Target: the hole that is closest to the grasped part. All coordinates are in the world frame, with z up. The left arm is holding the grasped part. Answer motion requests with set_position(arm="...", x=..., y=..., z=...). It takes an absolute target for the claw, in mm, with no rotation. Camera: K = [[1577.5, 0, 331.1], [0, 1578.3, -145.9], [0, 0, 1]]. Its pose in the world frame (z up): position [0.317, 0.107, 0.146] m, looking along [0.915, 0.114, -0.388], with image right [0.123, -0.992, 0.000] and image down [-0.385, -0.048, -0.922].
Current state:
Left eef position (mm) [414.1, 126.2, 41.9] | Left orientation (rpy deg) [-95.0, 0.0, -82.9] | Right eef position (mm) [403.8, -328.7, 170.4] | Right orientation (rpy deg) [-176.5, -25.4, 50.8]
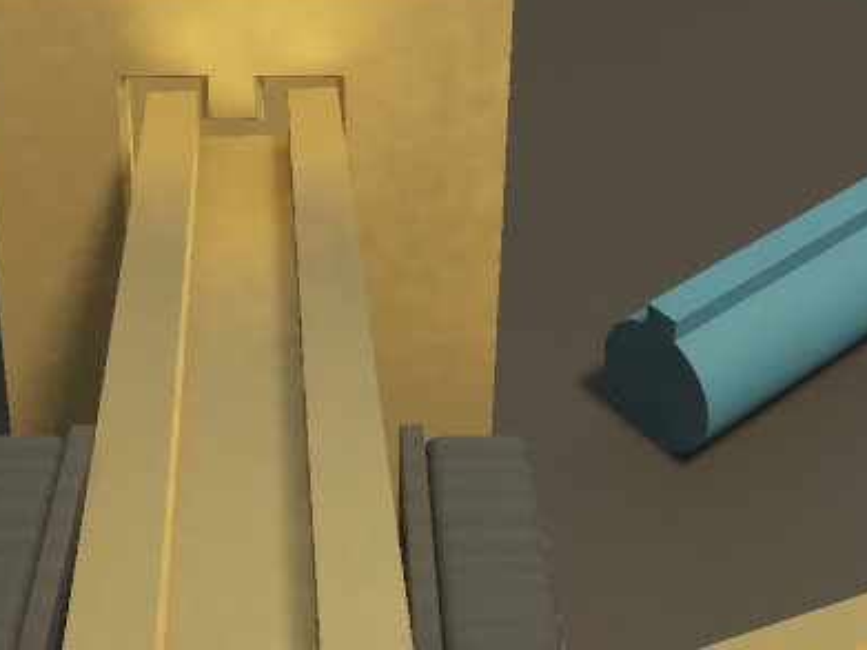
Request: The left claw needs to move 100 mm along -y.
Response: set_position(arm="left", x=414.1, y=26.2, z=41.9)
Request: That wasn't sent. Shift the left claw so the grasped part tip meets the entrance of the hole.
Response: set_position(arm="left", x=418.4, y=128.5, z=39.5)
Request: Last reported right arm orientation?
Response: [-176.5, -25.4, 50.8]
